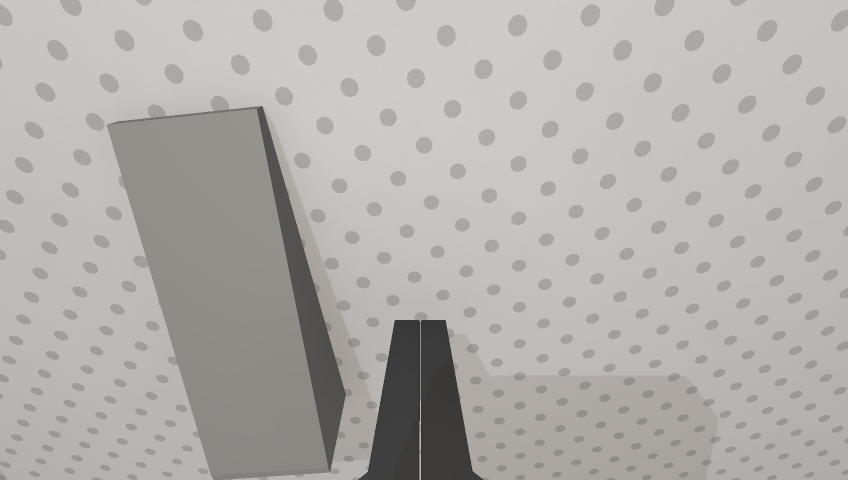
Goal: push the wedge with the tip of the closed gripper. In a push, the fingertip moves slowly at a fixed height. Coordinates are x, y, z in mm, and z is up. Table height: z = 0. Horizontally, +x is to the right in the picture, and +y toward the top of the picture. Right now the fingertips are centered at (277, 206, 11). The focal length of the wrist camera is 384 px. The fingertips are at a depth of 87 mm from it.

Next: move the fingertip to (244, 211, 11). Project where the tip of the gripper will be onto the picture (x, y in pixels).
(270, 319)

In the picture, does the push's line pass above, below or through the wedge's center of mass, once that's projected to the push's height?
Above it

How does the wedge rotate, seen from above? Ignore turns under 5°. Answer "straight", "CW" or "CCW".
CCW
